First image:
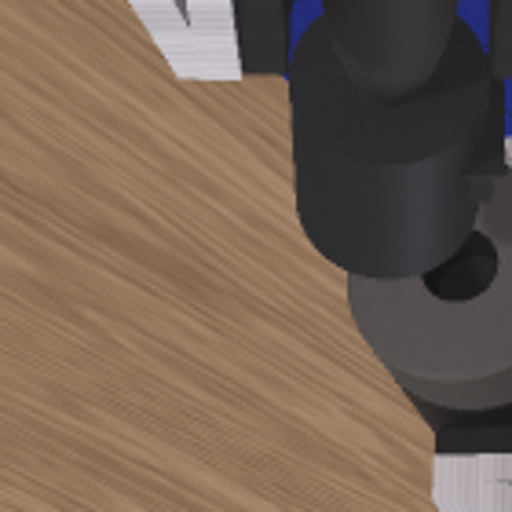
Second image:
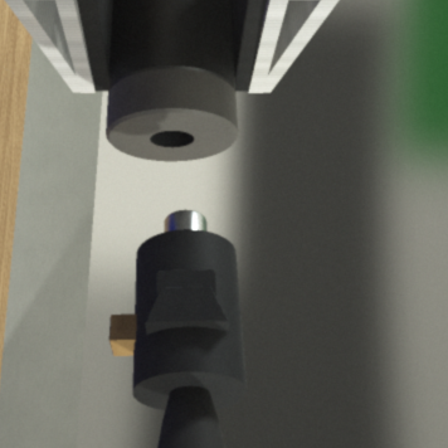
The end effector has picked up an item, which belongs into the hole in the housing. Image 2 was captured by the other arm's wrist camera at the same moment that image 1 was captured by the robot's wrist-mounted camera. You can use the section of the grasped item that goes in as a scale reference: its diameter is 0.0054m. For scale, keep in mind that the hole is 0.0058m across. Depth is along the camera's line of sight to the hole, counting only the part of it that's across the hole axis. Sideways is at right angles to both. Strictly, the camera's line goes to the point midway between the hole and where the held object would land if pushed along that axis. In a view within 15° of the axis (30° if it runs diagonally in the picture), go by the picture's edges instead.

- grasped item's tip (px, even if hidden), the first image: (387, 226)
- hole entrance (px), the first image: (459, 264)
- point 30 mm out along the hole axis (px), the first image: (332, 48)
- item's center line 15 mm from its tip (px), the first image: (388, 117)
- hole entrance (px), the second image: (172, 139)
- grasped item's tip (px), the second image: (185, 221)
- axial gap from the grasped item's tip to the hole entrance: 10 mm
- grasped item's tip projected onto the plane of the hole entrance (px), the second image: (184, 146)
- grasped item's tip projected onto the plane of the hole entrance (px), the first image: (426, 287)

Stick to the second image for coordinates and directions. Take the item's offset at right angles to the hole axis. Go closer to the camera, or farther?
Closer.

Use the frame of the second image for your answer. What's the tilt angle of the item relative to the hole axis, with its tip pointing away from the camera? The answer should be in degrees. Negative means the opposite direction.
+17
